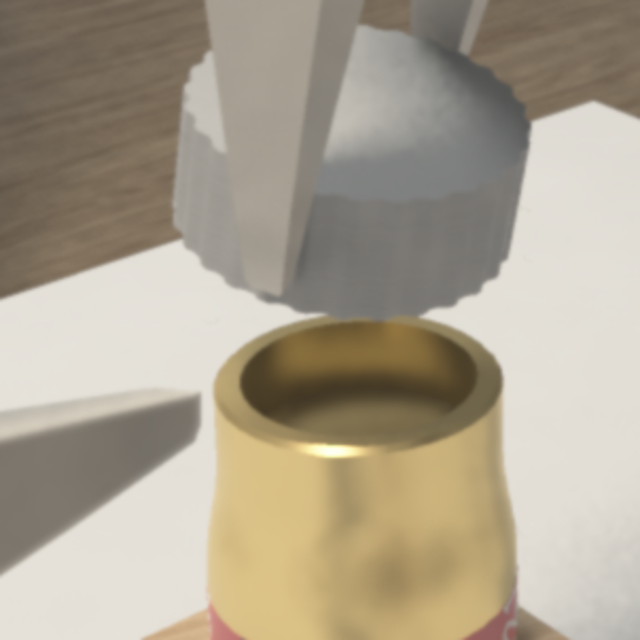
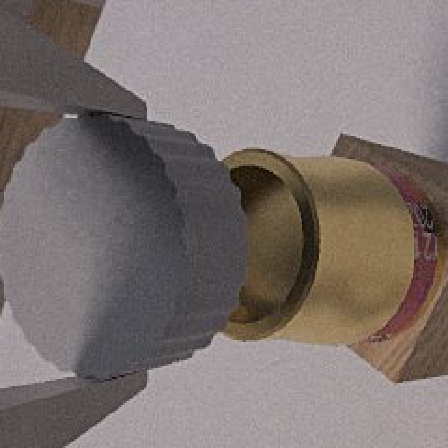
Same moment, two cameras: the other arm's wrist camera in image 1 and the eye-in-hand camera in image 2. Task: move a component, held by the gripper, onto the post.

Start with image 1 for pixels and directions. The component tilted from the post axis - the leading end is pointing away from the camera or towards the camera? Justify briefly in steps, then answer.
If it were straight, the component would be seen about 65° from end-on
It's seen about 57° from end-on
Its back end leans 65 - 57 = 8° towards the camera, so its leading end points away from the camera
=> Away
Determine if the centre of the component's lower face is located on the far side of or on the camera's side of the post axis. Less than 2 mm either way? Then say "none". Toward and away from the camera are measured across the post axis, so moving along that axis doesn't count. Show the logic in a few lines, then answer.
Image 1: leading end at (344, 220), post at (359, 375)
Image 2: leading end at (147, 244), post at (242, 244)
Let g be the gap along the axis, d the offset away from image 1's camera, and s the offset to the right in image 1
s ≈ -1.8 mm
In image 1 it looks 23.6 mm out along the axis: 0.88 g + 0.48 d = 23.6
In image 2 it looks 1.7 mm across the axis (down is positive): -0.88 d - 0.48 s = 1.7
Solving: g = 27.3 mm, d = -1.0 mm
=> none
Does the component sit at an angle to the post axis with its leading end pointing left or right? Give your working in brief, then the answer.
Leading end at (344, 220)
20 mm back along its center line: (360, 108)
If it were straight, that would be at (341, 98)
The difference has a component of 18.8 px right
At about 6.77 px/mm, that's 18.8 / 6.77 = 2.8 mm
Its back end leans asin(2.8 / 20) = 8° that way, so its leading end points left
=> Left
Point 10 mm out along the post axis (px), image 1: (358, 319)
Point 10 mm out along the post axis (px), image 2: (211, 241)
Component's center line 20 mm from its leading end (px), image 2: (81, 246)
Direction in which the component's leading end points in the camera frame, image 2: [0.48, 0.00, 0.88]
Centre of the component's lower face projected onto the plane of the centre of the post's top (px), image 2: (238, 251)
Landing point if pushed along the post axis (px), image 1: (348, 379)
